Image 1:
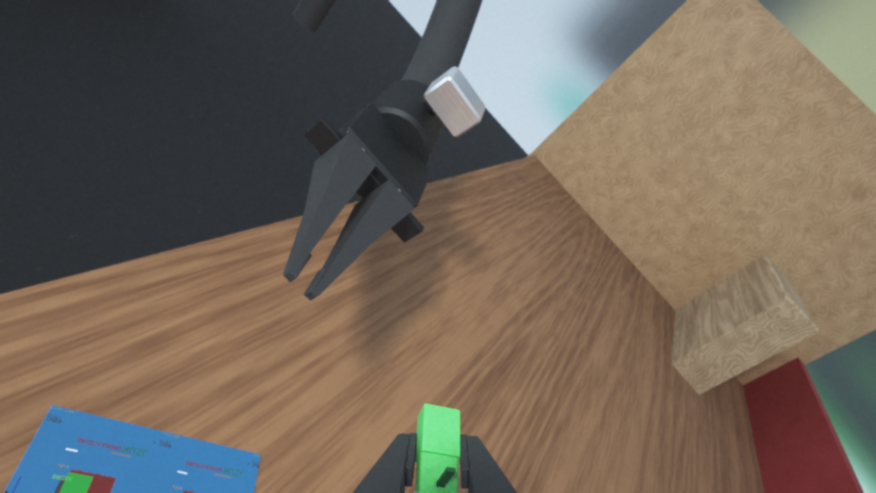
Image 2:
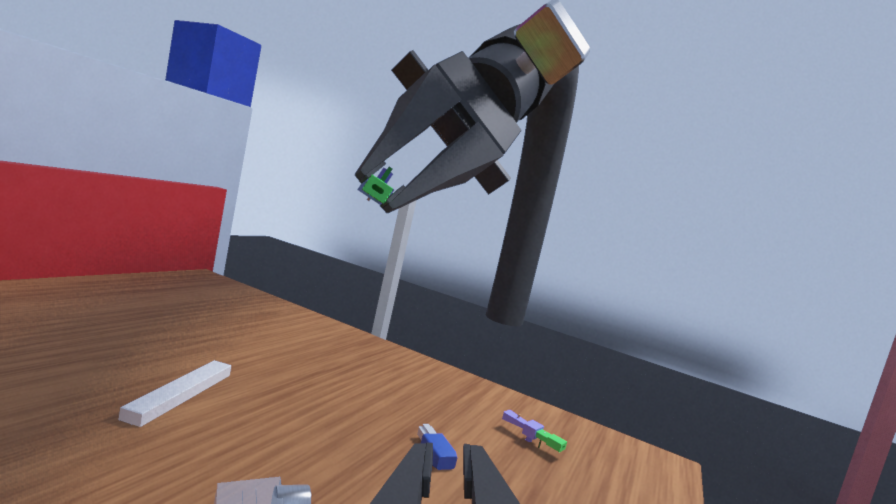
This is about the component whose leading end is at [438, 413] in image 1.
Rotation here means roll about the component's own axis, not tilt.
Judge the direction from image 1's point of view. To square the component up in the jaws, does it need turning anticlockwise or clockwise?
Anticlockwise

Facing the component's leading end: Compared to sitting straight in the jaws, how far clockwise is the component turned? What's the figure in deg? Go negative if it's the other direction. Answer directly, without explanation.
-16

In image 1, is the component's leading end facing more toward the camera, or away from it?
Away

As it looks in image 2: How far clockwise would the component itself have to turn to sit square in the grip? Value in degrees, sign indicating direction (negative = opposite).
16

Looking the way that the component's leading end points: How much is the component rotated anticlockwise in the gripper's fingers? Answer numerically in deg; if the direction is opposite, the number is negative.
-16
